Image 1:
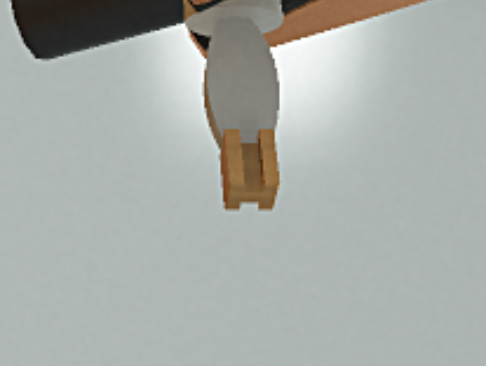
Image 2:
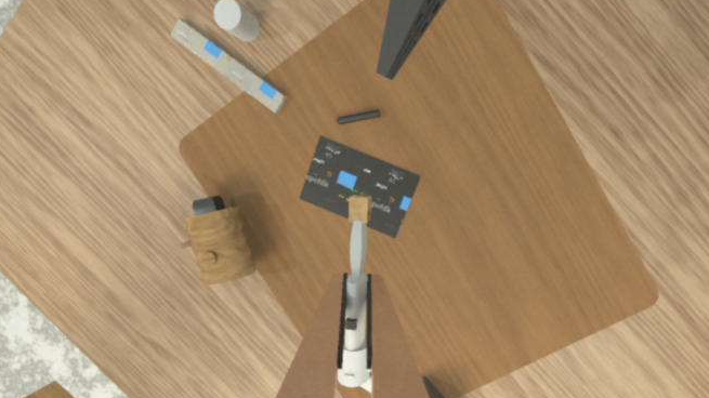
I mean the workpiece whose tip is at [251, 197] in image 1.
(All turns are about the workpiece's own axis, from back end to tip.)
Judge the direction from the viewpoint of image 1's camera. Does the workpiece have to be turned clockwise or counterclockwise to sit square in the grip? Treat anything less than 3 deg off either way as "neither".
counterclockwise
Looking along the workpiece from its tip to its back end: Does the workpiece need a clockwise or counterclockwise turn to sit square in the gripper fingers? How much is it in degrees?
counterclockwise, 12.0 deg
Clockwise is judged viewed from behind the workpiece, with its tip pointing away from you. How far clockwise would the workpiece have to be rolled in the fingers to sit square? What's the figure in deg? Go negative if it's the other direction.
+12.0
